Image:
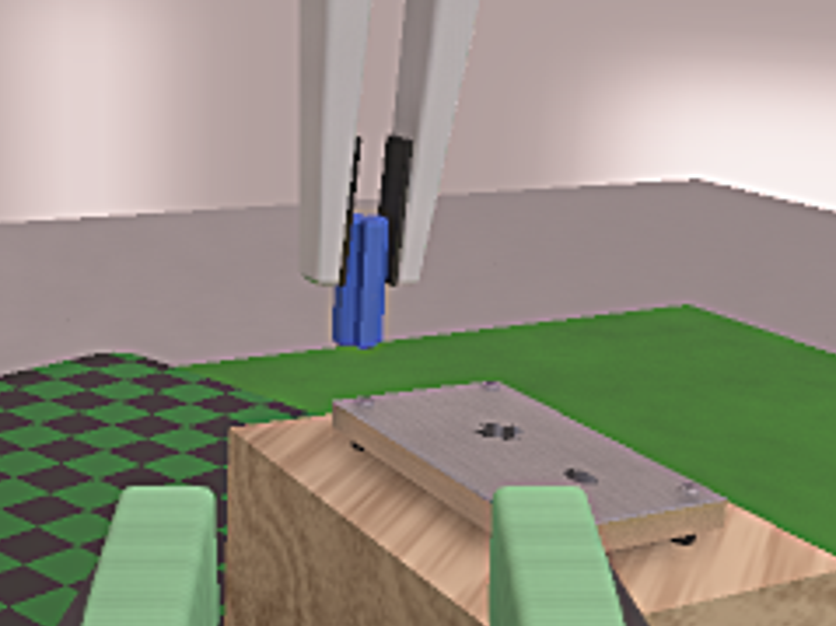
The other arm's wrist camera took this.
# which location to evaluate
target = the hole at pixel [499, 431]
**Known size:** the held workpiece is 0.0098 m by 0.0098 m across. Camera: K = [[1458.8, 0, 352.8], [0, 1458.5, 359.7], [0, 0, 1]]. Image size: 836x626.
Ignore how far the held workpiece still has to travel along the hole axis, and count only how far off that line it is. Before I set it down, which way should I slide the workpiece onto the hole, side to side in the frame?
Right

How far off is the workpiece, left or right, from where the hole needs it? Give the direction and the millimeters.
31.7 mm left

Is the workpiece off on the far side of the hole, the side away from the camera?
No
